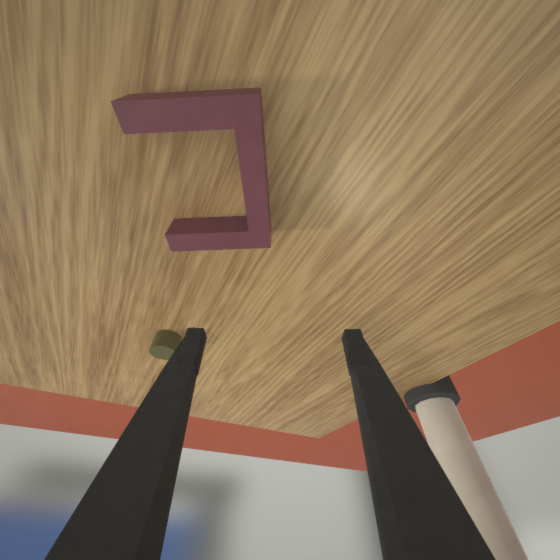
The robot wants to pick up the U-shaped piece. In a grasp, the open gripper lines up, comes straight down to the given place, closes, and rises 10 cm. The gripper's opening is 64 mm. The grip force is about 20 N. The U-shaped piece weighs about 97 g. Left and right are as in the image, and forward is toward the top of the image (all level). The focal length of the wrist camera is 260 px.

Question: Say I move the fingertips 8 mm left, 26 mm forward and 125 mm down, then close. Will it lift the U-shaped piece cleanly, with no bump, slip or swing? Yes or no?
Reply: Yes

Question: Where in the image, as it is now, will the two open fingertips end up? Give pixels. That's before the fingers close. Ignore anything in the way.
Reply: [221, 173] and [307, 174]
